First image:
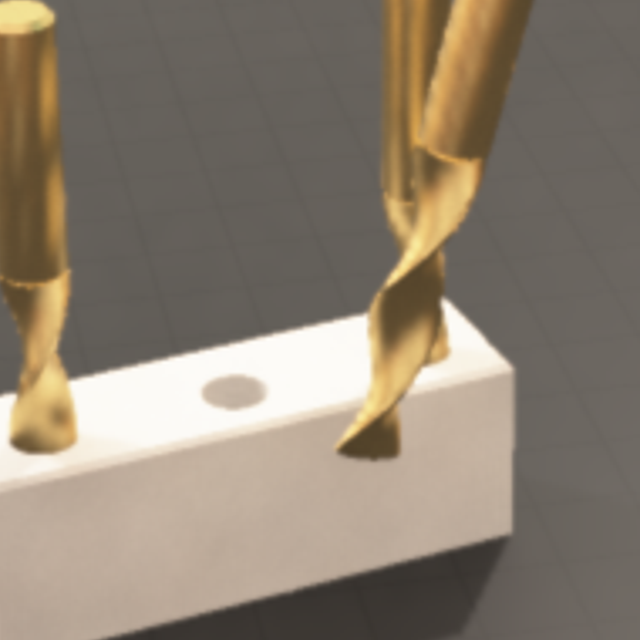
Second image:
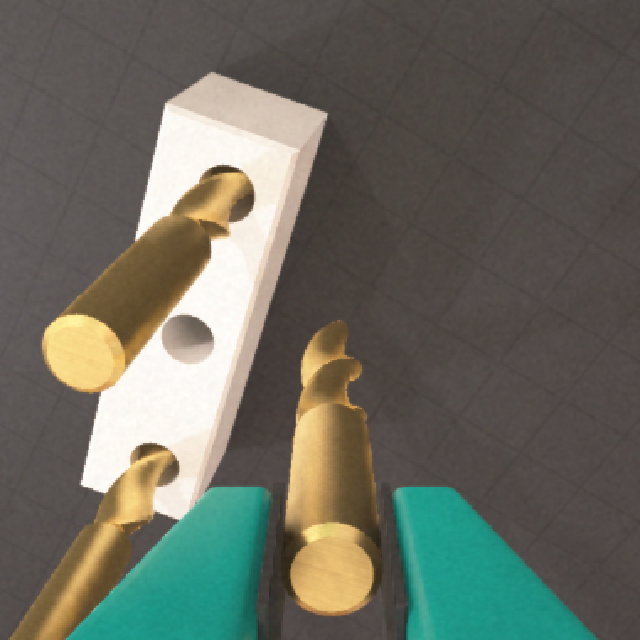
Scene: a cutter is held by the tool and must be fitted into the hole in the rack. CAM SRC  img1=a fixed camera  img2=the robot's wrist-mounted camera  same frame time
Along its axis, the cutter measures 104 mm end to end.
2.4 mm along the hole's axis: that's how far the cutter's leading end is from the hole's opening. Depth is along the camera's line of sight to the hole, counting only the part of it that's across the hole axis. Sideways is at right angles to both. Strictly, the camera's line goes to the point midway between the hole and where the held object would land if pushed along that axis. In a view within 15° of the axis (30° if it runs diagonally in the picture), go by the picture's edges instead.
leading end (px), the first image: [367, 451]
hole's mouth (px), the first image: [234, 392]
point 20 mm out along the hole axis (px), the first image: [231, 290]
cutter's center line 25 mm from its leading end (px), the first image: [403, 323]
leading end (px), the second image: [331, 345]
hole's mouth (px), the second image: [187, 339]
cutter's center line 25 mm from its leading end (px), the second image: [331, 378]
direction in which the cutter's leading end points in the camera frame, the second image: [0.00, -0.29, 0.96]
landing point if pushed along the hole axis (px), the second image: [333, 341]
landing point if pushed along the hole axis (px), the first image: [367, 463]

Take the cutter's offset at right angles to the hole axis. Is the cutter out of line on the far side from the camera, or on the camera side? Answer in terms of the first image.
On the camera side, 23.8 mm.

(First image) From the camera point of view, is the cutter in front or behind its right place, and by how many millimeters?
In front, 23.8 mm

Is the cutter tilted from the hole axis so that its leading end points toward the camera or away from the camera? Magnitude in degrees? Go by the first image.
0°

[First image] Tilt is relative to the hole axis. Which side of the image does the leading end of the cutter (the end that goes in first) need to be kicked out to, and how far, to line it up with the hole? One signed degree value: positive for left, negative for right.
-14°

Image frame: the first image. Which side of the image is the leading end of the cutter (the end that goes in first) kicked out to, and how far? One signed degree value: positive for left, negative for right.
14°

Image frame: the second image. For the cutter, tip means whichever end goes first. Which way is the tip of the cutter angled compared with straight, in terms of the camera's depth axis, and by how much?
Away from the camera, 14°

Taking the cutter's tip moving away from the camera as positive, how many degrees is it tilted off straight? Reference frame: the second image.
14°

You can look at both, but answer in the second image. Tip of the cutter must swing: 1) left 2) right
2

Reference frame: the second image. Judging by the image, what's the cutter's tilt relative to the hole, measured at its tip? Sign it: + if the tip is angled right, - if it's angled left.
-3°

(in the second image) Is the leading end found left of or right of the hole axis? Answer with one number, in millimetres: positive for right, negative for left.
27.8
